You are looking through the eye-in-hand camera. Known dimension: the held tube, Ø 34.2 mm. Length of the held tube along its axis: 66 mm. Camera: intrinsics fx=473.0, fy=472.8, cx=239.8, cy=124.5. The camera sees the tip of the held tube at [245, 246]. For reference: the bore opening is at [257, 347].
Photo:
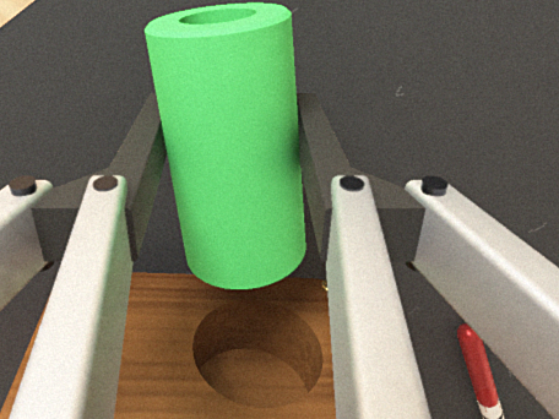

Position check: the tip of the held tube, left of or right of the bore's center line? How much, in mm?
Left, 7.2 mm
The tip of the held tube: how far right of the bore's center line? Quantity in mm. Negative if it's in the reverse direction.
-7.2
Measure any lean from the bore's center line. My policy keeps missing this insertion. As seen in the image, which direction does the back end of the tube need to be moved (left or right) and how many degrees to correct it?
Right, 11 degrees
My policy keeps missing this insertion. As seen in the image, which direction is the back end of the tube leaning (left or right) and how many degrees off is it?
Left, 11 degrees
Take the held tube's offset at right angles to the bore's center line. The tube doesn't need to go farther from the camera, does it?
No, it doesn't.
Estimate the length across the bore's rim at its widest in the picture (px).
132 px
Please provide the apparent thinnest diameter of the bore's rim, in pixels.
106 px
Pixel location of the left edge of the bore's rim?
[193, 336]
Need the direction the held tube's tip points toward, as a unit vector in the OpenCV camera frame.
[0.10, 0.92, 0.39]
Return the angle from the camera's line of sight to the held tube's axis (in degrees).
53°
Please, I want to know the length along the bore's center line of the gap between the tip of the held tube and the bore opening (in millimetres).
26.8 mm
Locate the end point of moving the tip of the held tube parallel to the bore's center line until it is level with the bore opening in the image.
[237, 317]
